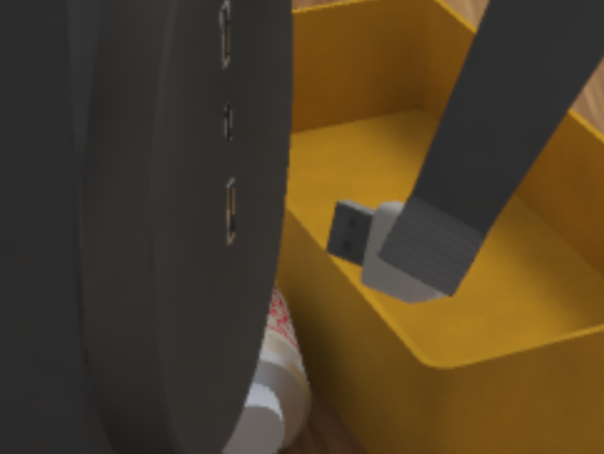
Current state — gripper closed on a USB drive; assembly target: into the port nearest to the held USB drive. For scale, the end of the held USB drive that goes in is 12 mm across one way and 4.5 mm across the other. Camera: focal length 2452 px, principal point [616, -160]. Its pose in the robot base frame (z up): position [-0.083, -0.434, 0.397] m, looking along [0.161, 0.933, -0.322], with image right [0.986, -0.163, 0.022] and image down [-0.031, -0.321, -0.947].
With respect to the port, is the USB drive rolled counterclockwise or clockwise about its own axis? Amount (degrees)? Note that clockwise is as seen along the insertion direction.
19° clockwise

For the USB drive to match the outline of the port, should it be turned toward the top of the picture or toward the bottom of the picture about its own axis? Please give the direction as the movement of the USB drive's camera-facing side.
down

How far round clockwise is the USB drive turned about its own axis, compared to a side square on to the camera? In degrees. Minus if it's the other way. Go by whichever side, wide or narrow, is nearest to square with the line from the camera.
-17

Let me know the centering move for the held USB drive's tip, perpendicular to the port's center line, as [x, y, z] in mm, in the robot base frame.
[-1.1, -4.6, 4.8]

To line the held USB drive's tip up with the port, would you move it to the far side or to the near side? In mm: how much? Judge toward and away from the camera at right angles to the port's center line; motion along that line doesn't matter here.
Hard to tell from this view: somewhere between 11.0 mm to the near side and 1.0 mm to the far side. I'd look again from closer, or from another side.

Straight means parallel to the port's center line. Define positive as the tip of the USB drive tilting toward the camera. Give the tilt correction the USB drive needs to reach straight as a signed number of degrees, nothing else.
26

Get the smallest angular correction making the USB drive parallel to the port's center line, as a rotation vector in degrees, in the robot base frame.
[0, -1, 30]

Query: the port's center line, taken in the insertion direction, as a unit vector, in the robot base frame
[-0.97, 0.24, 0.00]
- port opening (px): [230, 210]
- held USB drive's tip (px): [336, 225]
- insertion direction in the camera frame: [-1.00, -0.04, 0.06]
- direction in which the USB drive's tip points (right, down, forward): [-0.83, -0.22, 0.52]
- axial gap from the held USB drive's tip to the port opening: 22.5 mm
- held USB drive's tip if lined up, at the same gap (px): [332, 216]
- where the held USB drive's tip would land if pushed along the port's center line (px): [236, 220]
